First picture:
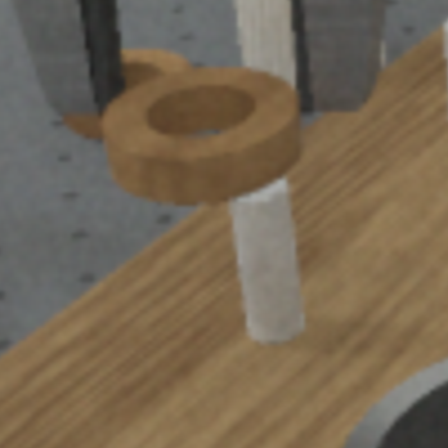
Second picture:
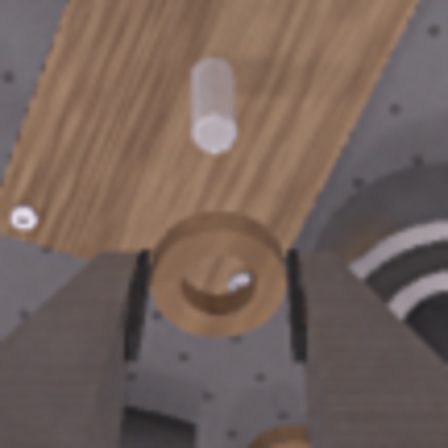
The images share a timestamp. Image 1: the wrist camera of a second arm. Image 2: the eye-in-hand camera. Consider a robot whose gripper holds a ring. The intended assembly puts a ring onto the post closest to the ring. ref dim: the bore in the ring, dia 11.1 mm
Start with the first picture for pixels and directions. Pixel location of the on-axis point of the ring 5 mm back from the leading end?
(200, 113)
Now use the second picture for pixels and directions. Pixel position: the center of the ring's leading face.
(218, 264)
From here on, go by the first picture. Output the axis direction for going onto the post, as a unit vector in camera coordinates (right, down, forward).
[0.06, 0.87, 0.49]
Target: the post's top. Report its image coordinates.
(257, 184)
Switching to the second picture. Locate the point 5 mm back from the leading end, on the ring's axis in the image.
(218, 284)
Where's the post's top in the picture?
(215, 135)
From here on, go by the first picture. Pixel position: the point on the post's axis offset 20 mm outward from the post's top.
(236, 20)
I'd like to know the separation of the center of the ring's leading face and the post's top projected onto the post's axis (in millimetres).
12.0 mm
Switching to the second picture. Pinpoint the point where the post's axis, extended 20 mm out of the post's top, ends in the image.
(218, 209)
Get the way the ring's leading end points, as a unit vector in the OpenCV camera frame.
[-0.03, -0.58, 0.81]
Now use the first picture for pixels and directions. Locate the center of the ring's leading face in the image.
(207, 156)
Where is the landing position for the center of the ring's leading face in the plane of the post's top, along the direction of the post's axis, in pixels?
(222, 257)
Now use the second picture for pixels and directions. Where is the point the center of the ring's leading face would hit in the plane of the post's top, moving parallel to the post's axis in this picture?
(216, 219)
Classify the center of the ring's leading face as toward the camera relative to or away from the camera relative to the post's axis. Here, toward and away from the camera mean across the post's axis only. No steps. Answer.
Away
